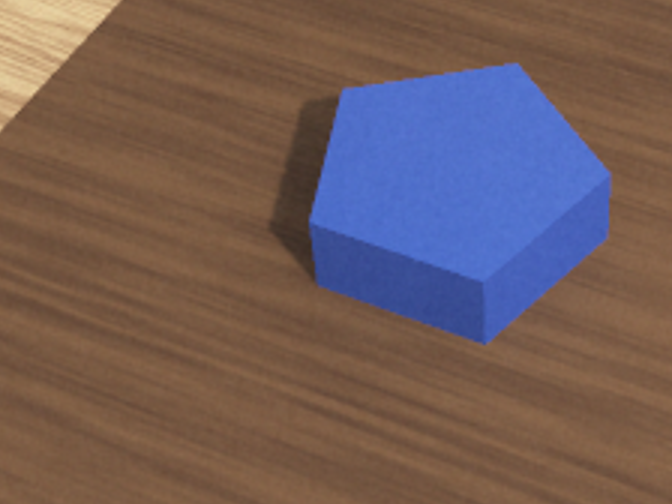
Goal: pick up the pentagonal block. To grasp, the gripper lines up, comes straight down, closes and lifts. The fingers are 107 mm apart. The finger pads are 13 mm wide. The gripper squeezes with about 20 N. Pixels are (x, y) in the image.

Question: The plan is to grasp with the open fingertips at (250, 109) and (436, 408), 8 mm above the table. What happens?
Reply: It slips out as the fingers close.
